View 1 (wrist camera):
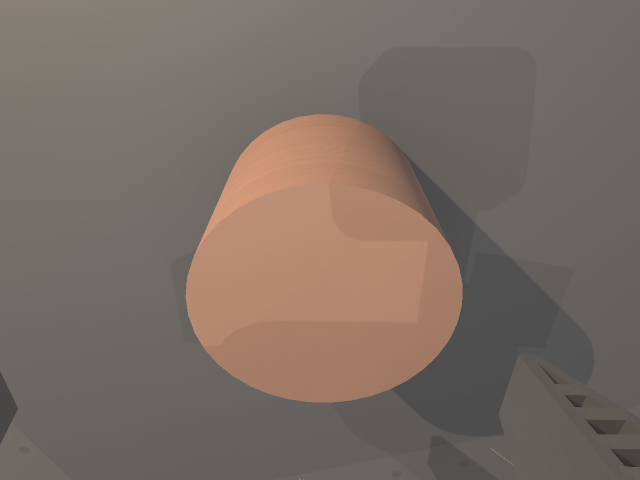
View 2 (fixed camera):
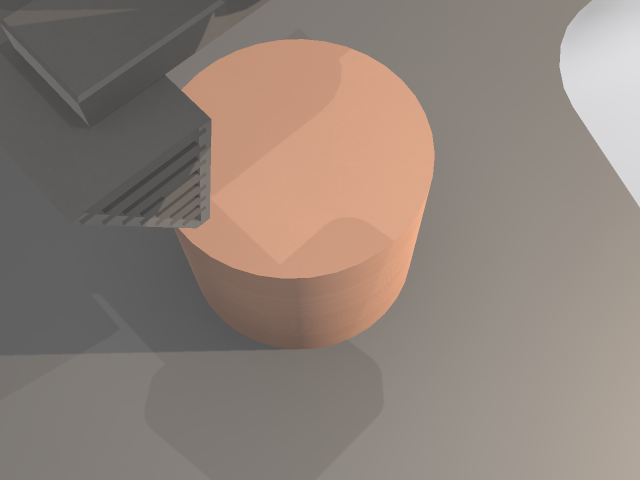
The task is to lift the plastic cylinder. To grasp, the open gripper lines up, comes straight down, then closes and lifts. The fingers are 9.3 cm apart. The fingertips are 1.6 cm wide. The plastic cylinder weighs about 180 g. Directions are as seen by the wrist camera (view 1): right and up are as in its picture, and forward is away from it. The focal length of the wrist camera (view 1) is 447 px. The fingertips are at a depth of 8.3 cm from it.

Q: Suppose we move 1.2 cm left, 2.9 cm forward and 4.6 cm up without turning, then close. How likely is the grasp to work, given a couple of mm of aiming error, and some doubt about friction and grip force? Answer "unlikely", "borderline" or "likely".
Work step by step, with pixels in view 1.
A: Open fingertips: (39, 159) and (412, 166)
Their height above the table: 3.7 cm
Way in: a finger hits the plastic cylinder at (436, 228).
Answer: unlikely

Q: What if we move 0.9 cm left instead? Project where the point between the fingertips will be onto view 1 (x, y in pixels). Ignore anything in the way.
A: (206, 382)

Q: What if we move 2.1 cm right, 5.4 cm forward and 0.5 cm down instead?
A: (351, 341)

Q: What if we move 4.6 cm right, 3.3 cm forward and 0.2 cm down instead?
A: (452, 349)
